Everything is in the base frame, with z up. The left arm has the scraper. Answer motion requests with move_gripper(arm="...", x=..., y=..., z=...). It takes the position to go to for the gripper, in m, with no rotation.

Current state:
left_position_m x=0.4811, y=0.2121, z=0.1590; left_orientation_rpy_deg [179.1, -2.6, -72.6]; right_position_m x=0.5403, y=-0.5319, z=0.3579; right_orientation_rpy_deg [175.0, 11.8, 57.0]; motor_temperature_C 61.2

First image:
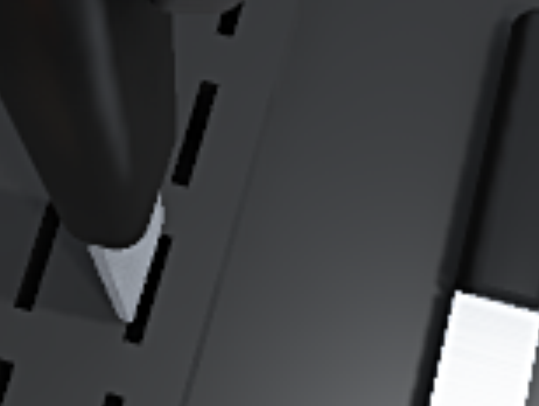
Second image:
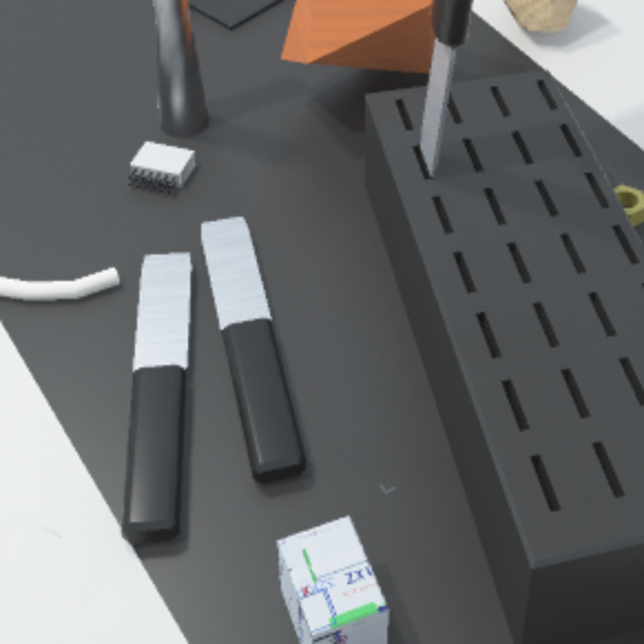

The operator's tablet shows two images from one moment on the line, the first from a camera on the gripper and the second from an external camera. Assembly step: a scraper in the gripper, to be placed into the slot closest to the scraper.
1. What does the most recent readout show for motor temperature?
61.2 C
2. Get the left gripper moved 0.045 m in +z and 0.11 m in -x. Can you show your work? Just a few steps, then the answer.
Now at x=0.4811, y=0.2121, z=0.1590
Move by x=-0.1100, y=0.0000, z=0.0450
x: 0.4811 - 0.1100 = 0.3711
y: 0.2121 + 0.0000 = 0.2121
z: 0.1590 + 0.0450 = 0.2040
Answer: move_gripper(arm="left", x=0.3711, y=0.2121, z=0.2040)
